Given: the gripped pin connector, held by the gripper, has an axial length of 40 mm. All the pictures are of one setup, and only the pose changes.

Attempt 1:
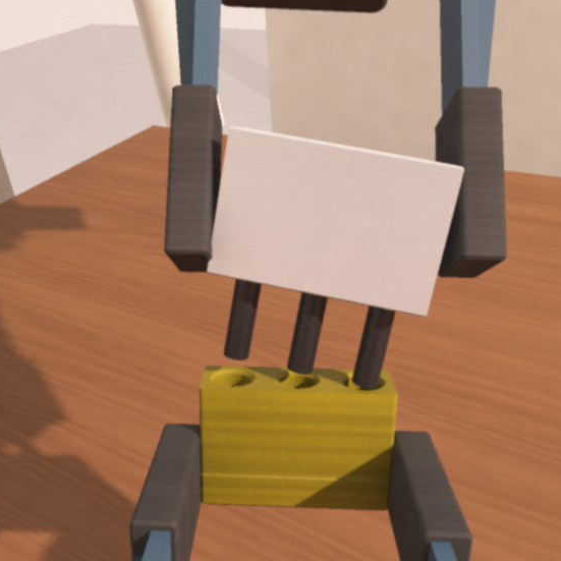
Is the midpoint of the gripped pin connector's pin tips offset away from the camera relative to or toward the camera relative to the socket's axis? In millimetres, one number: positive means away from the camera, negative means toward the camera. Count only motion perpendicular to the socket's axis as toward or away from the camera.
-0.8
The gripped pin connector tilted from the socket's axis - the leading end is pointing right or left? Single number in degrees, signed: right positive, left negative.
-9.0
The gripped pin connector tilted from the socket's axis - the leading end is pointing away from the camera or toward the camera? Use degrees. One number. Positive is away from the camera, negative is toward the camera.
-1.1
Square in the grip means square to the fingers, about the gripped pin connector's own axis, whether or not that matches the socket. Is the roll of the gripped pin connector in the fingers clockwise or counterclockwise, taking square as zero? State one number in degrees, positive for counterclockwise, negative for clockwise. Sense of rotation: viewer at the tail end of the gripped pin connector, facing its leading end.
-6.1
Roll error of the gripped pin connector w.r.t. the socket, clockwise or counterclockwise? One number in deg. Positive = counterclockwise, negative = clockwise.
-6.1
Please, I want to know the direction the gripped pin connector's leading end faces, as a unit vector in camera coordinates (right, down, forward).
[-0.17, 0.95, 0.27]
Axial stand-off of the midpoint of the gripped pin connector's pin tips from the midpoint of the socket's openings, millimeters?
2.4 mm

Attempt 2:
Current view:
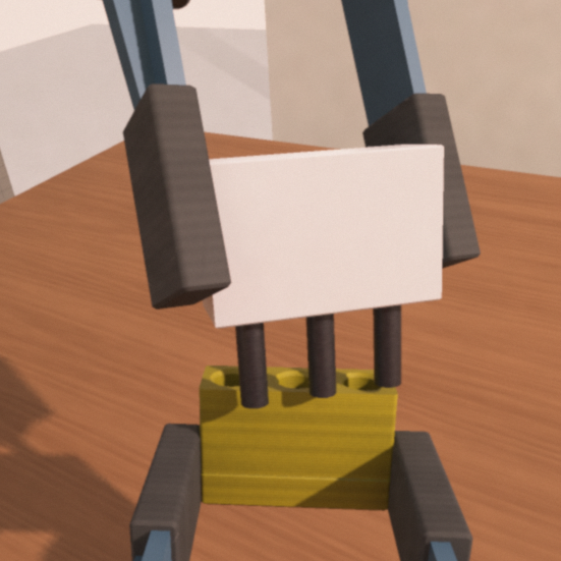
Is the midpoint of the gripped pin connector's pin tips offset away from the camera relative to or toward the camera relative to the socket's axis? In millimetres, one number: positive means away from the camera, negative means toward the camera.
-7.9
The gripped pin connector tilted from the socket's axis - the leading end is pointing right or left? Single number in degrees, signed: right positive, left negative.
4.4
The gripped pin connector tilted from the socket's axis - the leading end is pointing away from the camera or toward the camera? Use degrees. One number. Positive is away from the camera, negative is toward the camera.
-0.6
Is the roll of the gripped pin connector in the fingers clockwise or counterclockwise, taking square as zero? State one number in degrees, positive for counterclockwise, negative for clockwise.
-14.3
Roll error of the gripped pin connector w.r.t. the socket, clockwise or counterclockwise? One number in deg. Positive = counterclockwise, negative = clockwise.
15.4
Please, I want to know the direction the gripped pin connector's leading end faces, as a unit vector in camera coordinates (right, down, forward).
[0.07, 0.96, 0.26]
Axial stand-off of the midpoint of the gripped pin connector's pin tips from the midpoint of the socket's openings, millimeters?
1.2 mm

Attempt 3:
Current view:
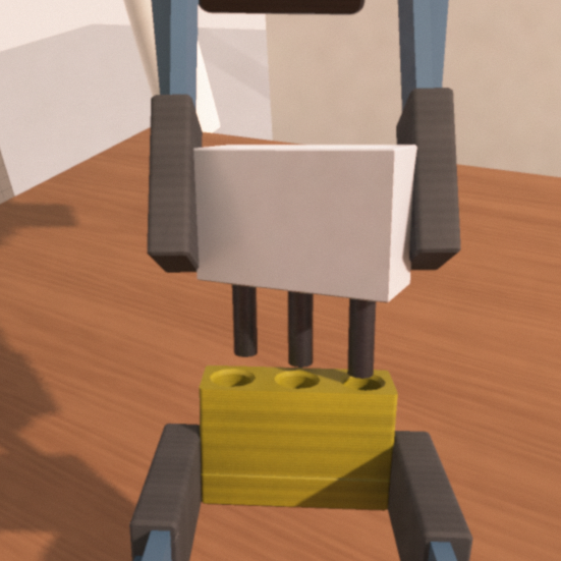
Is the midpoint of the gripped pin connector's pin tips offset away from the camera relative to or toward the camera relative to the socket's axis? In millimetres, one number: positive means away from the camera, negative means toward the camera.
4.5
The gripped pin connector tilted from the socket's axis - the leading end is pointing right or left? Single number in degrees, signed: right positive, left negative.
1.8
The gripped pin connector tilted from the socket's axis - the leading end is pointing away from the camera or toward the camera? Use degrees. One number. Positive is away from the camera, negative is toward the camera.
0.2
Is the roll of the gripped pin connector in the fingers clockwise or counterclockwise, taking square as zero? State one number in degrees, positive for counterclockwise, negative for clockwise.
-25.9
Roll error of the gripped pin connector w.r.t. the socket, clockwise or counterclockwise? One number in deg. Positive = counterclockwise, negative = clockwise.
-25.9
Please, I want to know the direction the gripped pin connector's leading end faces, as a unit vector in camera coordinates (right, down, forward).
[0.02, 0.96, 0.28]
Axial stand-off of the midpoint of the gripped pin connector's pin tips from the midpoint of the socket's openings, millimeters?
1.5 mm

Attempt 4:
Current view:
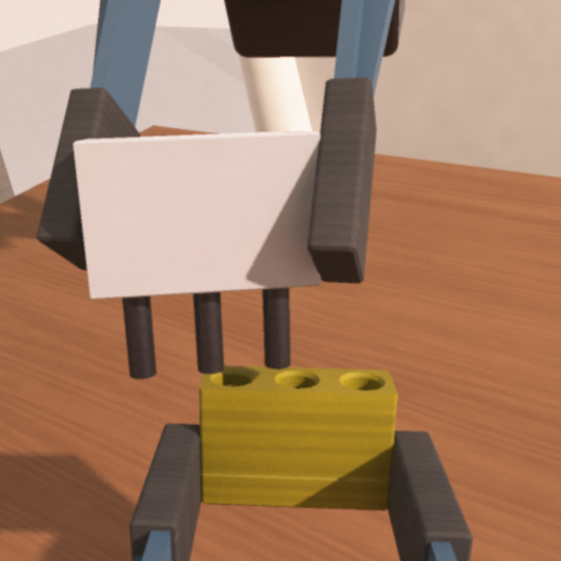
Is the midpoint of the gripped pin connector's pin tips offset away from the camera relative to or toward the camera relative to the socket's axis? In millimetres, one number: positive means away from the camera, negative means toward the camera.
-3.9
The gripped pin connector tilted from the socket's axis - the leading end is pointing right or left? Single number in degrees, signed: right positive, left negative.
2.5
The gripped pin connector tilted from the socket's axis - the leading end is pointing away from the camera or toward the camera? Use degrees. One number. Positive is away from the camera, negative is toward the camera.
0.1
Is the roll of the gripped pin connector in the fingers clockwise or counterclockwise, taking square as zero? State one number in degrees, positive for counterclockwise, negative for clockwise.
21.6
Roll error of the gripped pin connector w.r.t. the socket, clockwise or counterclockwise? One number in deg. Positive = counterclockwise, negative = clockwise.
8.8
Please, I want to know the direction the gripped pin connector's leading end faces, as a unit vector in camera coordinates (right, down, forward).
[0.04, 0.96, 0.28]
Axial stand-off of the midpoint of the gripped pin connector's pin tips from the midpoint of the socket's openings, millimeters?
3.4 mm

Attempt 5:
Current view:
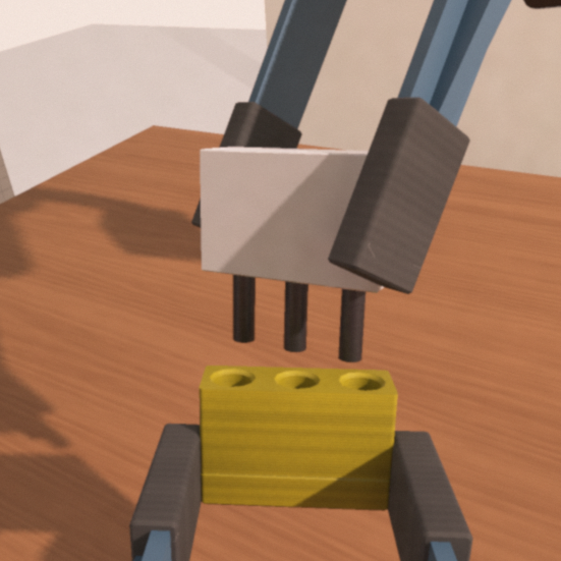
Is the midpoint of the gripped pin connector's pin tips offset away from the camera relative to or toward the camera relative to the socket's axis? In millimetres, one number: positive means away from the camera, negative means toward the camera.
15.3
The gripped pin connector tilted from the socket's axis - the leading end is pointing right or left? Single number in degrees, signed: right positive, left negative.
0.1
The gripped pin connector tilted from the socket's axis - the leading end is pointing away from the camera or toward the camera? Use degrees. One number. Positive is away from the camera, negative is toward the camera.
-0.1
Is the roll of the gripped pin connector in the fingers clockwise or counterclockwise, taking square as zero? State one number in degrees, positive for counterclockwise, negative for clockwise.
27.7
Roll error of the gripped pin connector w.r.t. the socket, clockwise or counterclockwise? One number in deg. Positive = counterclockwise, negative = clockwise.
-24.0
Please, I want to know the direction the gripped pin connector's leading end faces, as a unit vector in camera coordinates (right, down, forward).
[-0.01, 0.96, 0.28]
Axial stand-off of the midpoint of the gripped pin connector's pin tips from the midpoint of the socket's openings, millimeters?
0.4 mm

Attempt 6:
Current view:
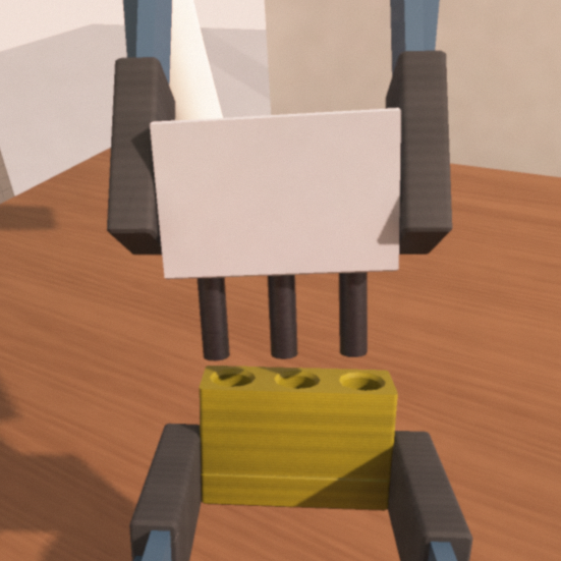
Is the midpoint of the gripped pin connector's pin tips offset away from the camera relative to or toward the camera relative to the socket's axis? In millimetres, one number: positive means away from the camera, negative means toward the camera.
-4.8
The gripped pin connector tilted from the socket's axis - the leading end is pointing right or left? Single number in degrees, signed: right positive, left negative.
3.6
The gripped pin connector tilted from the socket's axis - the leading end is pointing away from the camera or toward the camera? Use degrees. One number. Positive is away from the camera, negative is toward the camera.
0.3
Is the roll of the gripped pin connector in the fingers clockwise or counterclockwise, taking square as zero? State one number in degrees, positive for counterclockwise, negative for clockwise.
0.0
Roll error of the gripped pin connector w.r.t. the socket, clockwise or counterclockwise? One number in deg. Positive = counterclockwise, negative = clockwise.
-0.8
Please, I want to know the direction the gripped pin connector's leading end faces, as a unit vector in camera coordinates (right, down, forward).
[0.05, 0.96, 0.28]
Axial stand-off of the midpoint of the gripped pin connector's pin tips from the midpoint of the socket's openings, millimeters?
6.7 mm
